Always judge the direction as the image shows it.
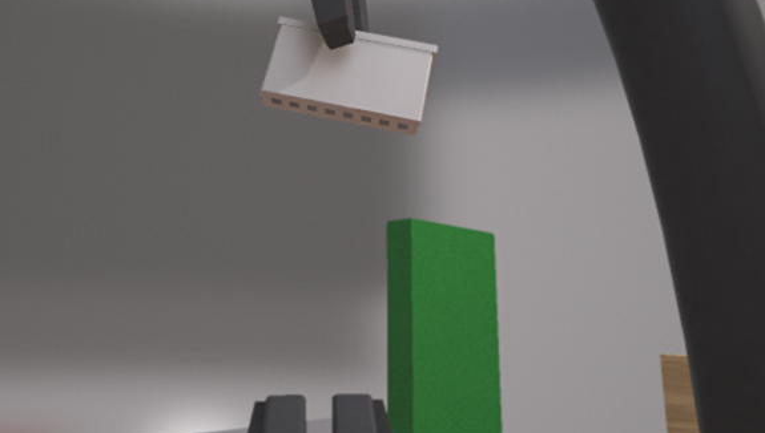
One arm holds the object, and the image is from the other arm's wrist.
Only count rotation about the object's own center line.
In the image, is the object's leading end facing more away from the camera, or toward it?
toward

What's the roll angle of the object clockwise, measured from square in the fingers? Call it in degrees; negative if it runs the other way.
20

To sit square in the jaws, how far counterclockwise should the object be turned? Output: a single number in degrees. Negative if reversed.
20
